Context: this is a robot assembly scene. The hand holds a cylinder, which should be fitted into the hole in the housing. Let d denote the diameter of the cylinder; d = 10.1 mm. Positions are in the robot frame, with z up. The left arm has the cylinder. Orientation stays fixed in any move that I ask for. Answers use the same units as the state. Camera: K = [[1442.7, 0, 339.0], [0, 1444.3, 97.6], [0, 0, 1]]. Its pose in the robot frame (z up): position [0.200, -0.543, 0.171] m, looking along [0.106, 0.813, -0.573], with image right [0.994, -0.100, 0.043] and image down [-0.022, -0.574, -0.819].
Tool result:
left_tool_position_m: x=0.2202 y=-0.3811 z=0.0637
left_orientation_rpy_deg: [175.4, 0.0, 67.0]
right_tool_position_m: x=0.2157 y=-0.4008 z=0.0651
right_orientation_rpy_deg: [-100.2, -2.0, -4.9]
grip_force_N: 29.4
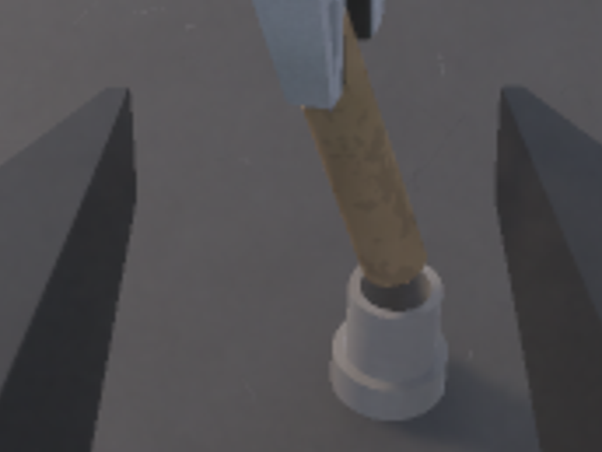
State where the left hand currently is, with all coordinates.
x=0.2202 y=-0.3811 z=0.0637
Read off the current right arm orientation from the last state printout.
[-100.2, -2.0, -4.9]
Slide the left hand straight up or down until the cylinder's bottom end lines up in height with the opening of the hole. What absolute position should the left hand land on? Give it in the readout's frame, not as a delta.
x=0.2202 y=-0.3811 z=0.0592
